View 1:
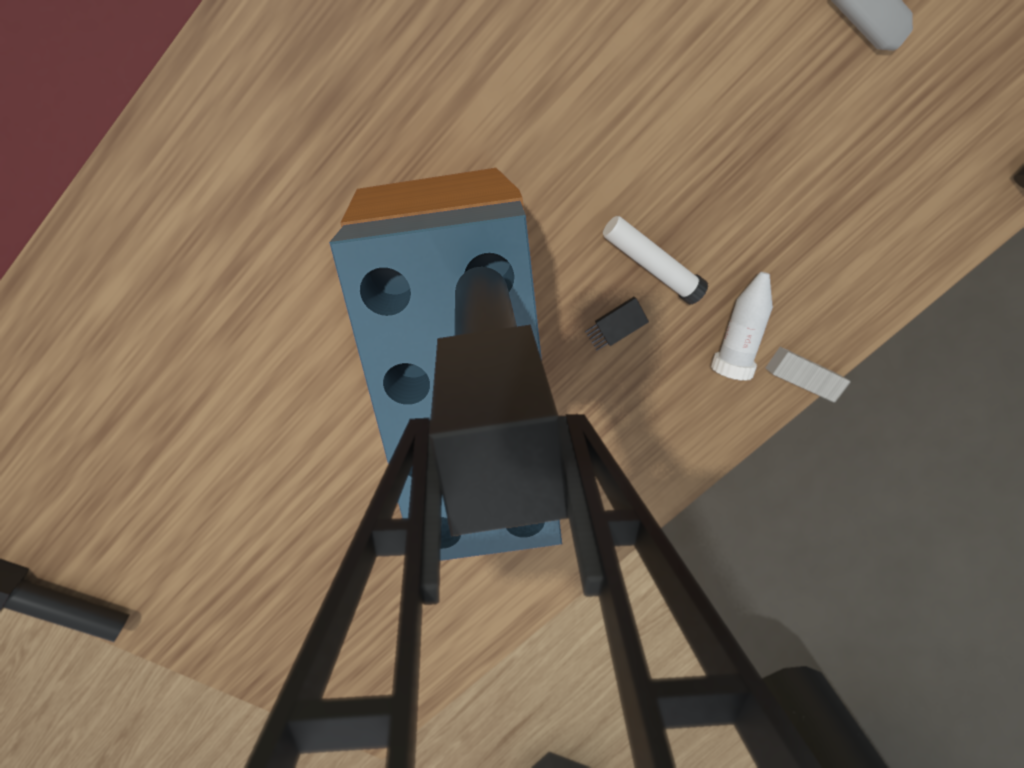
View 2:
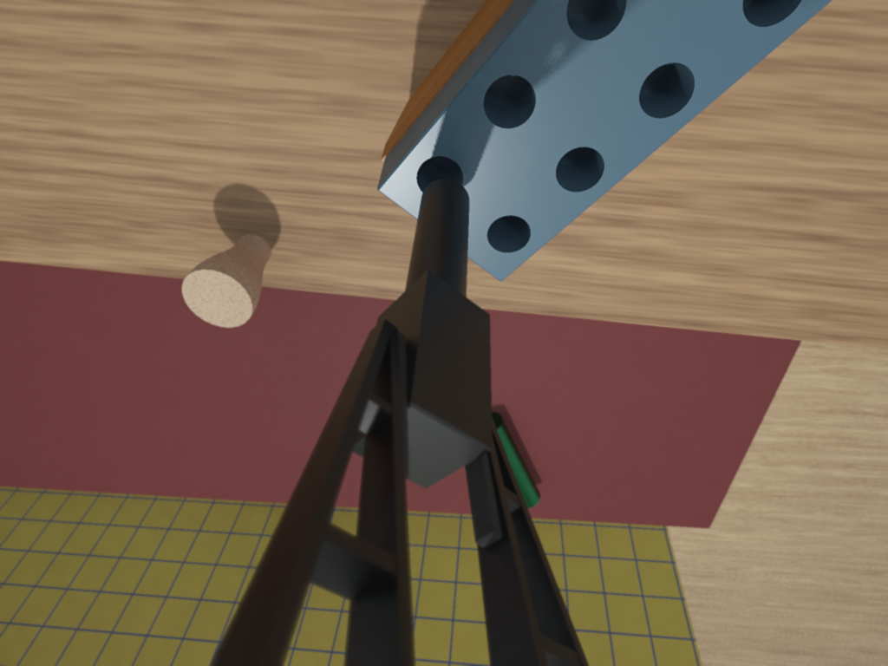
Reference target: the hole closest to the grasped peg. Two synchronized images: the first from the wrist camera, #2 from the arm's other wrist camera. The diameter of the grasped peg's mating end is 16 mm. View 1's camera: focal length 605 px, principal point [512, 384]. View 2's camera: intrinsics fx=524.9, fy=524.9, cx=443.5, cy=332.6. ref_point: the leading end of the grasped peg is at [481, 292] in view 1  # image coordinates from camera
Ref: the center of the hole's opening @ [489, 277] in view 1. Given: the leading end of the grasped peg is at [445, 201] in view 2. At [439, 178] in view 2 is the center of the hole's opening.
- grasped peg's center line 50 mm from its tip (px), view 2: [435, 295]
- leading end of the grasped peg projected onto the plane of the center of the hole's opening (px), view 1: [481, 279]
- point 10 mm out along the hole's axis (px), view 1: [490, 287]
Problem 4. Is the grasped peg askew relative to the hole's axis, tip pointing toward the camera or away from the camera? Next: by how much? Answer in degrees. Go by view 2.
0°
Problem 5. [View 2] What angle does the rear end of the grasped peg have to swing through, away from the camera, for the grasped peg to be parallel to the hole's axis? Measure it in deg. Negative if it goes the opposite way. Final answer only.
0
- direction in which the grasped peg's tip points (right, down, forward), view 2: [0.05, -0.67, 0.74]
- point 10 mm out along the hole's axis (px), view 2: [438, 192]
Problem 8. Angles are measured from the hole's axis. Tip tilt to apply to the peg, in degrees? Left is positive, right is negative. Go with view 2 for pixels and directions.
+2°
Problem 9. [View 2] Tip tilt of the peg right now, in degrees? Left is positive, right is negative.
-2°
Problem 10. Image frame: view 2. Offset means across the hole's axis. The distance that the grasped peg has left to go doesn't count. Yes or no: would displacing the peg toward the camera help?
Yes
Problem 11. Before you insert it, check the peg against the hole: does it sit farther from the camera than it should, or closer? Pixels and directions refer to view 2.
Farther
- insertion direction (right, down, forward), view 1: [-0.06, -0.45, 0.89]
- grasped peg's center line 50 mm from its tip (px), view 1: [489, 358]
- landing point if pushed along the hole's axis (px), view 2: [446, 183]
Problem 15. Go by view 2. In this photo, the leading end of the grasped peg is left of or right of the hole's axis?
right
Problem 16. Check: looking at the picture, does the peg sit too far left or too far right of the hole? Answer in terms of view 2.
Too far right
